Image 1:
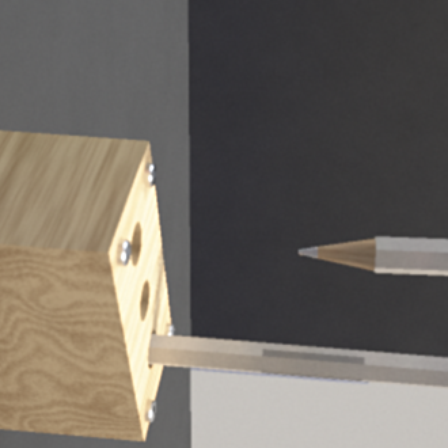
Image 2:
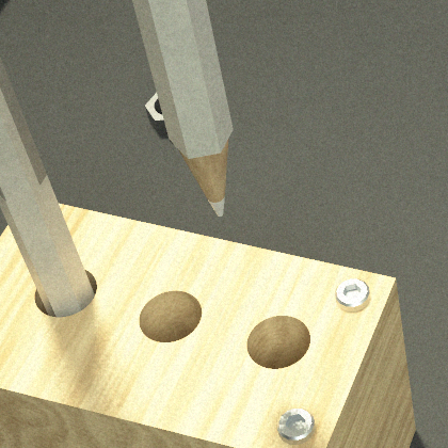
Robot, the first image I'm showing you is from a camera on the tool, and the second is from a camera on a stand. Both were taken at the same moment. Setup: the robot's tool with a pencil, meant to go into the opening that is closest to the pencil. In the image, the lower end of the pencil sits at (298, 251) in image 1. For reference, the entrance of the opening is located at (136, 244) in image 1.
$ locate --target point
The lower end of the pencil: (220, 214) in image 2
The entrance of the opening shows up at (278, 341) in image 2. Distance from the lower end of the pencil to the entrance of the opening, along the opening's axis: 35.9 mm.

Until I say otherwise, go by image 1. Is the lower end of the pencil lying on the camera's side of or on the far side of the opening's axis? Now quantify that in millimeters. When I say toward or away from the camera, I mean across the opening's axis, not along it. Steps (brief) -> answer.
Image 1: leading end at (298, 251), opening at (136, 244)
Image 2: leading end at (220, 214), opening at (278, 341)
Let g be the gap along the axis, d the offset away from image 1's camera, and s the offset downward in image 1
s ≈ -1.0 mm
In image 1 it looks 35.8 mm out along the axis: 0.97 g + 0.23 d = 35.8
In image 2 it looks -3.6 mm across the axis (right is positive): -0.98 d - 0.2 s = -3.6
Solving: g = 36.0 mm, d = 3.9 mm
=> Far side, 3.9 mm
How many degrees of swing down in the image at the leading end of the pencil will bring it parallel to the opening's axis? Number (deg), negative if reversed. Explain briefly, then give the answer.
Leading end at (298, 251)
20 mm back along its center line: (387, 255)
If it were straight, that would be at (387, 258)
The difference has a component of 3.4 px up in the image
At about 4.47 px/mm, that's 3.4 / 4.47 = 0.8 mm
Its tail end leans asin(0.8 / 20) = 2° that way, so its leading end points down in the image
=> -2
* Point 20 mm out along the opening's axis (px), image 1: (226, 250)
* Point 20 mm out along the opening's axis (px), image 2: (260, 266)
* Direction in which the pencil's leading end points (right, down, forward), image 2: [0.00, 0.65, 0.76]
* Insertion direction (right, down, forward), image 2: [0.03, 0.67, 0.74]
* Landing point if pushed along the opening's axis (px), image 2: (258, 356)
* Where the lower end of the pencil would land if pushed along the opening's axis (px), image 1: (140, 239)
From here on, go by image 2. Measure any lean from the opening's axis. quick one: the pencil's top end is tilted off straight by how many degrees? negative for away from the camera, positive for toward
+2°
